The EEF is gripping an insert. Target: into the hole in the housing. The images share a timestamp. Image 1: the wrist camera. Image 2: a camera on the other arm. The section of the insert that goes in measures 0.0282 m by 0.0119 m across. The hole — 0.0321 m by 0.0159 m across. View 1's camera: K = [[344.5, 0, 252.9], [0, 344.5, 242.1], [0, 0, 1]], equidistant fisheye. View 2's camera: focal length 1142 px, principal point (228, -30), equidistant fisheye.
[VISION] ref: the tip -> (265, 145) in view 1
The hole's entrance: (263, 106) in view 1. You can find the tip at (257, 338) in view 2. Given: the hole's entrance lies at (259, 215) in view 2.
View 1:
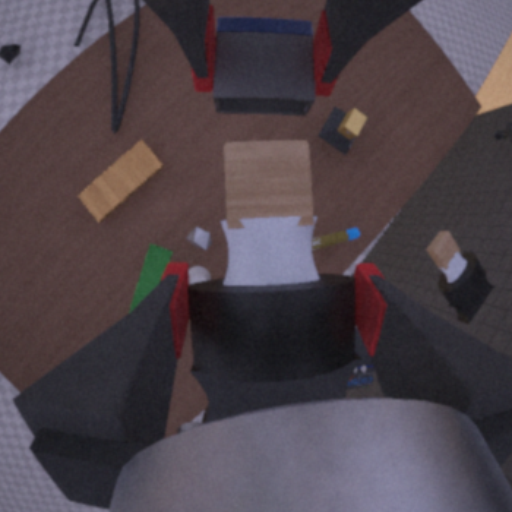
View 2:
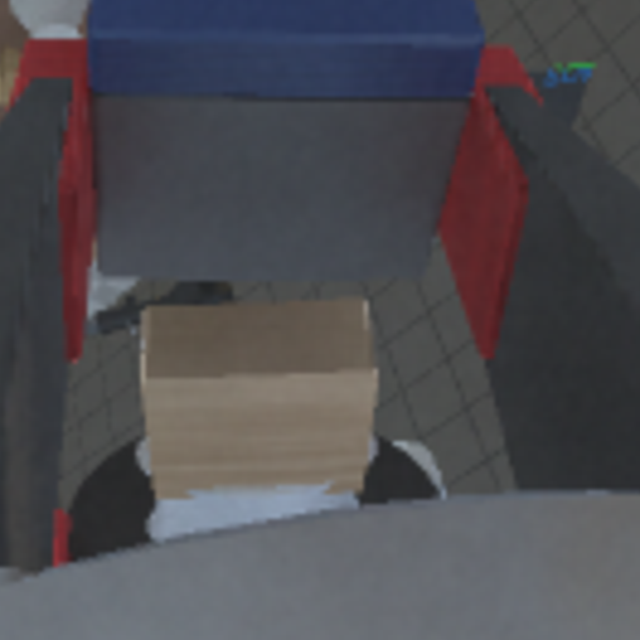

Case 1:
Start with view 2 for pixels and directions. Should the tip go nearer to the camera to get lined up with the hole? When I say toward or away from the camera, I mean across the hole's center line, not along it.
No

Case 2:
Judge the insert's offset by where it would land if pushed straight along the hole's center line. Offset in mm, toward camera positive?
5.5 mm

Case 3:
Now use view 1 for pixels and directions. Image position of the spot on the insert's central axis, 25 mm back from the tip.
(269, 216)

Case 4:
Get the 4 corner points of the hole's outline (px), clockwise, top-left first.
(218, 98), (309, 101), (302, 115), (221, 112)

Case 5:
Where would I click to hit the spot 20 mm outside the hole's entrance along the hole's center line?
(262, 158)

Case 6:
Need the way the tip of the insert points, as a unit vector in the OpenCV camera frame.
[-0.05, -1.00, -0.02]

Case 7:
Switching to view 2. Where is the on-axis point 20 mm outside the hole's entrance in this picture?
(248, 319)

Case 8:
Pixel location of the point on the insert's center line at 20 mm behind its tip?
(257, 428)

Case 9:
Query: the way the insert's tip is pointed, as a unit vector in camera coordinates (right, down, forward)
[-0.01, -0.83, -0.55]

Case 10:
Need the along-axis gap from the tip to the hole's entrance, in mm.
16.4 mm

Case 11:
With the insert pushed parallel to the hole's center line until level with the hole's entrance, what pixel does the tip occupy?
(267, 252)

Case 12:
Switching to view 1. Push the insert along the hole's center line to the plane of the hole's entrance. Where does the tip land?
(265, 101)

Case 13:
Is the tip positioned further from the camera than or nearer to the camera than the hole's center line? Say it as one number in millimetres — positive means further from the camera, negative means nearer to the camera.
-5.5
